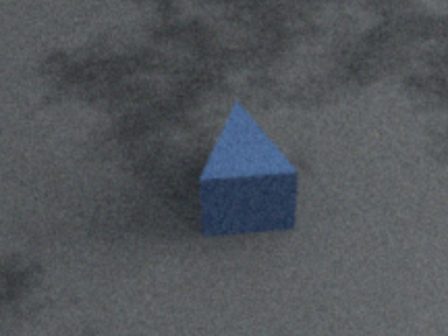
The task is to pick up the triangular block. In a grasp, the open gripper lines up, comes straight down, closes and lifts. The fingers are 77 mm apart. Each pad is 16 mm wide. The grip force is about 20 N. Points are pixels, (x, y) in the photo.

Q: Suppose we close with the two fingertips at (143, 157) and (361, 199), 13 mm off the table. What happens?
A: It's held firmly, and lifts cleanly.
